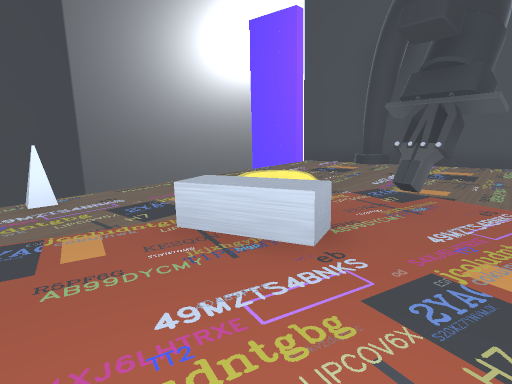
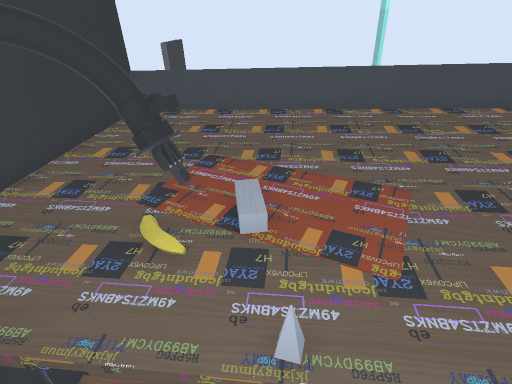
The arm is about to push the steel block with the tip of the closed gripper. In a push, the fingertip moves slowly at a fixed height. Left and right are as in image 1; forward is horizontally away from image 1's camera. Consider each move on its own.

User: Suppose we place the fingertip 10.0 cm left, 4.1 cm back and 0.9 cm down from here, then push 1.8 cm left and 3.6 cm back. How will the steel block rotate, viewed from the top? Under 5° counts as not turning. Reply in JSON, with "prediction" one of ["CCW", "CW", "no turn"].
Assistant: {"prediction": "CW"}

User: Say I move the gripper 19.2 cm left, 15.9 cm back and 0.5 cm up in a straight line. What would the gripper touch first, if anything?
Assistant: The steel block

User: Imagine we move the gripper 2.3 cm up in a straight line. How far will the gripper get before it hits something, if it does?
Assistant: All the way

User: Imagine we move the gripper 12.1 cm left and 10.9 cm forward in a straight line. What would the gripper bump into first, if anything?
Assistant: The banana
